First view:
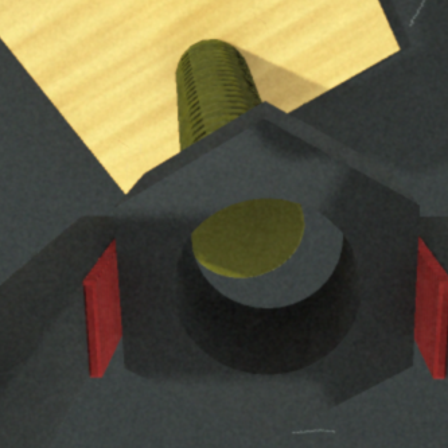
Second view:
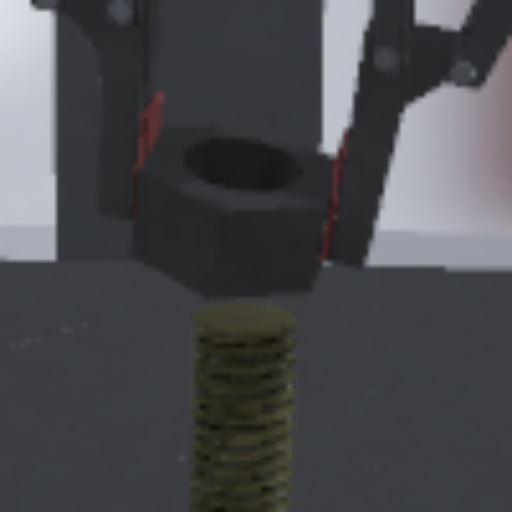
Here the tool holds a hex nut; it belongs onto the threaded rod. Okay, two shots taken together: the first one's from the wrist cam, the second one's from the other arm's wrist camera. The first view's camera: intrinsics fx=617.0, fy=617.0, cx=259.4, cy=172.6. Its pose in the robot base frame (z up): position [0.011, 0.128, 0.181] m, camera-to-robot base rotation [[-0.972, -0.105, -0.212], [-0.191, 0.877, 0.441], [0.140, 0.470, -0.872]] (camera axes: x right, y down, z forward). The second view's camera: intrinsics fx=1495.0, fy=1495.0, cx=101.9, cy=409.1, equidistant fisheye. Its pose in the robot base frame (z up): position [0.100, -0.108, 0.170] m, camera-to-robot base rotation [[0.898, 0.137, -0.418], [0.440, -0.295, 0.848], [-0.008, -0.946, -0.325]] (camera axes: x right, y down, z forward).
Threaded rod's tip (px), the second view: [244, 315]
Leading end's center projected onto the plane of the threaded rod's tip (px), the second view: [229, 326]
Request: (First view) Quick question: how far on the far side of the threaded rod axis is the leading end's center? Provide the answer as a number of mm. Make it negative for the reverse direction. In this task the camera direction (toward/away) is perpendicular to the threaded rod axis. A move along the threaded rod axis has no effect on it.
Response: -10
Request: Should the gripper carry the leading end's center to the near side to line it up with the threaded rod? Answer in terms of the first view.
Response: No
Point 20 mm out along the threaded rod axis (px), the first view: [261, 299]
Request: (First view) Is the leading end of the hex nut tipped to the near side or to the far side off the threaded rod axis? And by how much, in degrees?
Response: 16.8° to the far side
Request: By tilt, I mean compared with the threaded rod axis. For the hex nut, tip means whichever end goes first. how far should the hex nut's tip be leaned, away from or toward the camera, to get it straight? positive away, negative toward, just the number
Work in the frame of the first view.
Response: -16.8°
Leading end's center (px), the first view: [267, 238]
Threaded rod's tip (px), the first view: [246, 232]
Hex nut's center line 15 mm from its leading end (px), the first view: [267, 273]
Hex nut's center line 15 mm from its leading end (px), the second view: [239, 187]
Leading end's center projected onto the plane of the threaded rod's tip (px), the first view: [253, 186]
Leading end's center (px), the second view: [231, 249]
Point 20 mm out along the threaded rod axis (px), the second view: [245, 226]
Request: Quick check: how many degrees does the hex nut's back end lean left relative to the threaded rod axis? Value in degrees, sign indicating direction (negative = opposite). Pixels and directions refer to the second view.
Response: -5.7
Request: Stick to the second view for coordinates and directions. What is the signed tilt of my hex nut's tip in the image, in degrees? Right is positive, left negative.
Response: -5.7°
